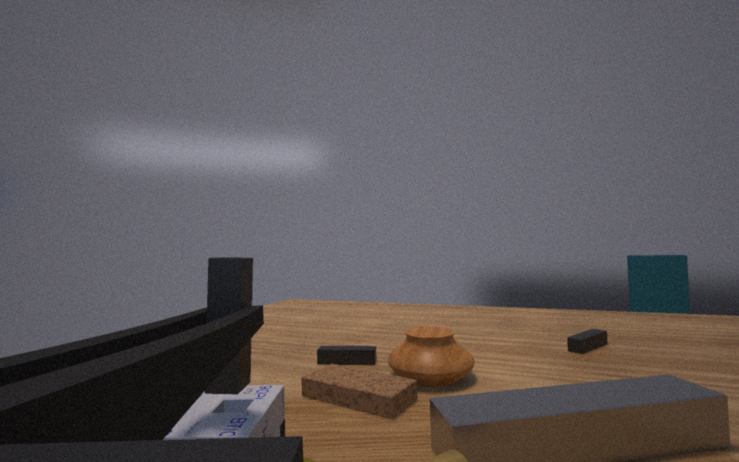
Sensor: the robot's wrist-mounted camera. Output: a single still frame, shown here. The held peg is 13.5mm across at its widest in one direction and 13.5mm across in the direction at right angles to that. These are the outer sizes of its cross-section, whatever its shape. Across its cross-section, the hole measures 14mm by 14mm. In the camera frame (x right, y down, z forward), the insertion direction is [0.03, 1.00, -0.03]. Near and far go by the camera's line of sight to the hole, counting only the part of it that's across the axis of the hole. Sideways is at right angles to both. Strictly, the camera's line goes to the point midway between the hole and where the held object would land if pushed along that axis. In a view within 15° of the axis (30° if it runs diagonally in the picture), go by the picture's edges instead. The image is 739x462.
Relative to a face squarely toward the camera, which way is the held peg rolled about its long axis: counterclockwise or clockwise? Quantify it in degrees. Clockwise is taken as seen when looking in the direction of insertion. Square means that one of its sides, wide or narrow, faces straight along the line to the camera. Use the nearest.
clockwise, 22 degrees
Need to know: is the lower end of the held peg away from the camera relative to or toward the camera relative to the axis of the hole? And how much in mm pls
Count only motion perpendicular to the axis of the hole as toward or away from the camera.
toward, 10.2 mm
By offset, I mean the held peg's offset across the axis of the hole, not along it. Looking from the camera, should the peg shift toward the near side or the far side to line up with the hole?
Far side
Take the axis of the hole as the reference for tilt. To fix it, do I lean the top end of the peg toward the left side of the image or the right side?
Left side
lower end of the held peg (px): [228, 388]
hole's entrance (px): [233, 405]
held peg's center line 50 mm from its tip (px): [231, 266]
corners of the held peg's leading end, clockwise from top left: [206, 393], [219, 383], [249, 383], [237, 394]
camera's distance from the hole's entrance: 19.4 cm
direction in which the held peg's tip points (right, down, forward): [0.00, 1.00, -0.06]
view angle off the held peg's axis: 72 degrees
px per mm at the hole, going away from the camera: 0.9
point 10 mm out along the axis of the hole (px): [232, 381]
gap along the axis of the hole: 10.9 mm
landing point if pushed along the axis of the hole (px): [228, 415]
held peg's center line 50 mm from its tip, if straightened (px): [226, 266]
